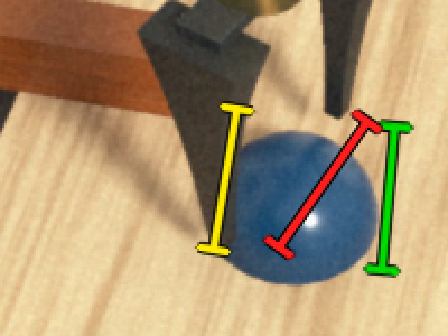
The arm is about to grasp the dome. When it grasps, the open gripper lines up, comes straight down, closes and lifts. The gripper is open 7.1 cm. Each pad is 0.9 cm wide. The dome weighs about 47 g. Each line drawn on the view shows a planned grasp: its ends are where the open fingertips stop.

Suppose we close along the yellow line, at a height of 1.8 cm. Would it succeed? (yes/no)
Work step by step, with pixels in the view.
Open fingertips: [213, 249] and [237, 108]
Way in: clear.
The fingers overlap it by 0.8 cm from their tips.
They meet a corner or a slope.
That's too steep for friction to hold.
Answer: no
